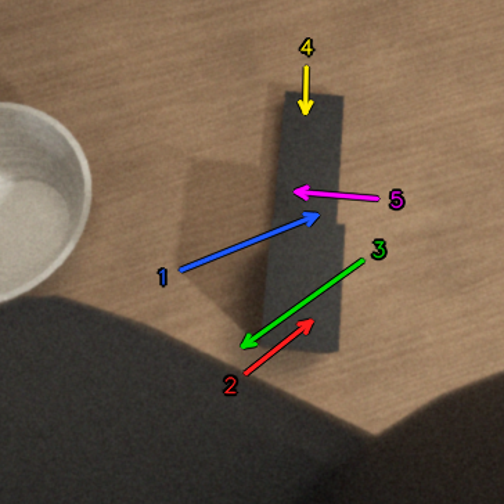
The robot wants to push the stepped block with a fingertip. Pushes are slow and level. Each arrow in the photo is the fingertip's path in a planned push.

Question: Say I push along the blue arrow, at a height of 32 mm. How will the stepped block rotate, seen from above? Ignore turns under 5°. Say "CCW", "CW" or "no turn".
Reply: CW
